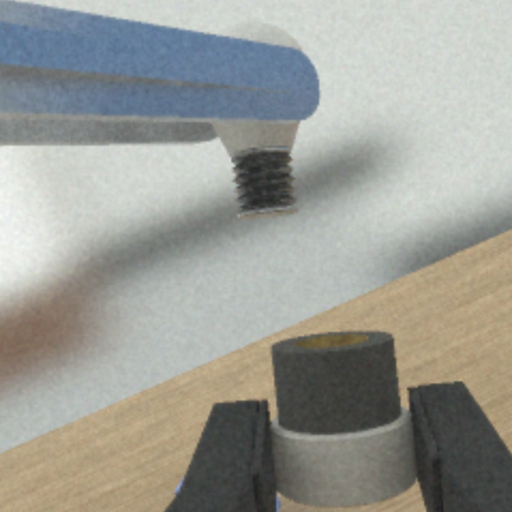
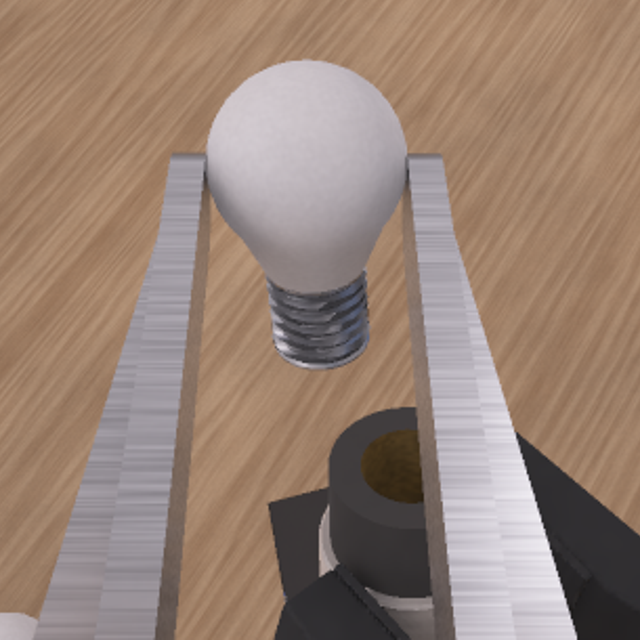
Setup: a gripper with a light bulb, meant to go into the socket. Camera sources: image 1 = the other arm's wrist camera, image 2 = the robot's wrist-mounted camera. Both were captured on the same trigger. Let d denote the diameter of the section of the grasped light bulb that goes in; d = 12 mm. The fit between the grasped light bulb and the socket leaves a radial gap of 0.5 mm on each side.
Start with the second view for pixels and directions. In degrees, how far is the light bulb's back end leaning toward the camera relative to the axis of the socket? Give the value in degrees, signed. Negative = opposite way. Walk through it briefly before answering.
If it were straight, the light bulb would be seen about 49° from end-on
It's seen about 50° from end-on
Its back end leans 50 - 49 = 1° away from the camera, so its leading end points toward the camera
Final answer: -1
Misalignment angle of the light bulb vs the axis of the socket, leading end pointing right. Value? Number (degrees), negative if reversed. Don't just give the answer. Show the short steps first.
Leading end at [321, 340]
30 mm back along its center line: [303, 129]
If it were straight, that would be at [315, 132]
The difference has a component of 12.3 px left
At about 9.13 px/mm, that's 12.3 / 9.13 = 1.3 mm
Its back end leans asin(1.3 / 30) = 2° that way, so its leading end points right
Final answer: +2
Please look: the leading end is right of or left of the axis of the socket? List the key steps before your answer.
Leading end at [321, 340], socket at [410, 465]
Gap along the axis ≈ 23.2 mm
Pushed straight in, it lands at [325, 476]
Its miss has a component of 84.6 px left
Scale that way ≈ 7.71 px/mm
Offset = 84.6 / 7.71 = 11.0 mm
Final answer: left
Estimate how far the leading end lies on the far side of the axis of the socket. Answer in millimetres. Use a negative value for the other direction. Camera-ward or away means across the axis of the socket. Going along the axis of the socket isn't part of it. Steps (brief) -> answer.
The second view: leading end at [321, 340], socket at [410, 465]
The first view: leading end at [268, 215], socket at [331, 341]
Let g be the gap along the axis, d the offset away from the second view's camera, and s the offset to the right in the second view
s ≈ -11.0 mm
In the second view it looks 14.3 mm out along the axis: 0.69 g + 0.72 d + 0.03 s = 14.3
In the first view it looks 23.9 mm out along the axis: 0.99 g + 0.11 d - 0.11 s = 23.9
Solving: g = 23.1 mm, d = -1.8 mm
Final answer: -1.8
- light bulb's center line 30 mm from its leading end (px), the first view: [250, 60]
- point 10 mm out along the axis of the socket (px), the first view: [325, 283]
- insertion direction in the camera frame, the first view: [0.10, 0.99, -0.06]
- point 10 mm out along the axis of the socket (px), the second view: [411, 409]
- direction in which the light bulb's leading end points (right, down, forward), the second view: [0.07, 0.85, 0.53]
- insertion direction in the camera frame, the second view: [0.02, 0.84, 0.55]
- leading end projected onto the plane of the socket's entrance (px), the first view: [280, 340]
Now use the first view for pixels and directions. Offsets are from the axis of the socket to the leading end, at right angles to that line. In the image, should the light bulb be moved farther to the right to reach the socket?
Yes
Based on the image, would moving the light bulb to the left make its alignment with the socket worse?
Yes
